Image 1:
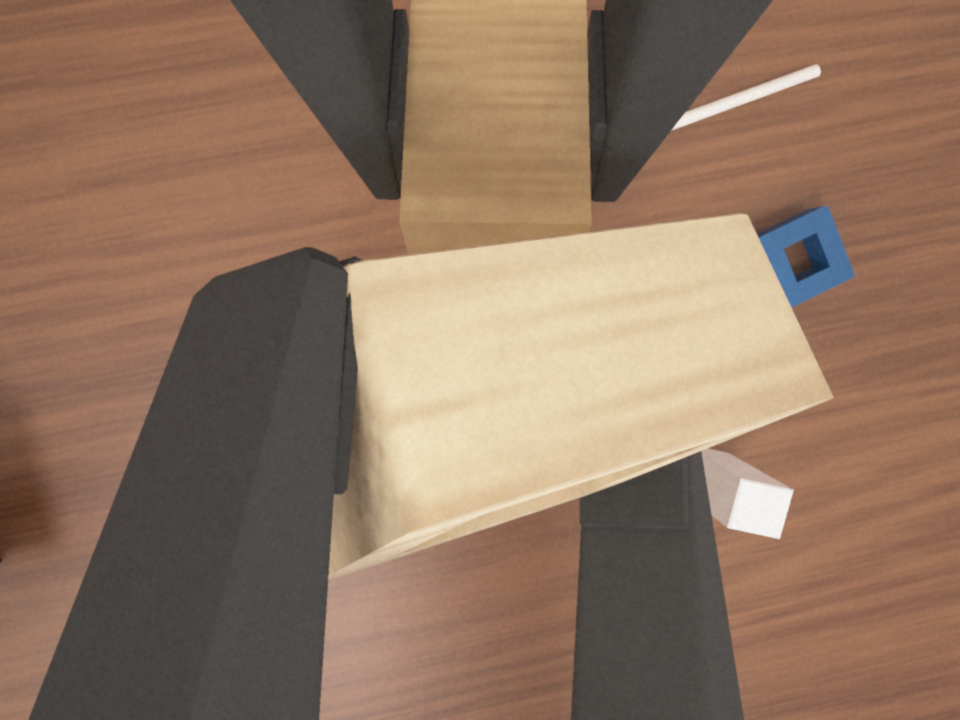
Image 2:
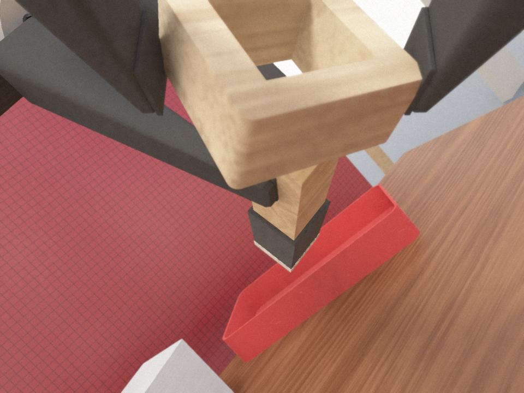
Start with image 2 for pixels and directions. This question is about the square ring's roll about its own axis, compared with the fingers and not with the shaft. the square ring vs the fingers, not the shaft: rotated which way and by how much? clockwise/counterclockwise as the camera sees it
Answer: counterclockwise, 30°

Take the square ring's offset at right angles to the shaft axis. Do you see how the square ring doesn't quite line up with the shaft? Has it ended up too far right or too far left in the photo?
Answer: It's ended up too far left.

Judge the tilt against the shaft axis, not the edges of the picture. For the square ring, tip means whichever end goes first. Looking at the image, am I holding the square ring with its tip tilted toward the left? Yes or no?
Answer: Yes

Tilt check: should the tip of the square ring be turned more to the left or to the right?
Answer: right

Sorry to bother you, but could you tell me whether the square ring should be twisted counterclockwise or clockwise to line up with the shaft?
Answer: Counterclockwise

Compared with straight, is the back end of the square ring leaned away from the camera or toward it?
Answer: Away from the camera

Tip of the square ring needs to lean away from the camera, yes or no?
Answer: Yes

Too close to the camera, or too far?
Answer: Too far.
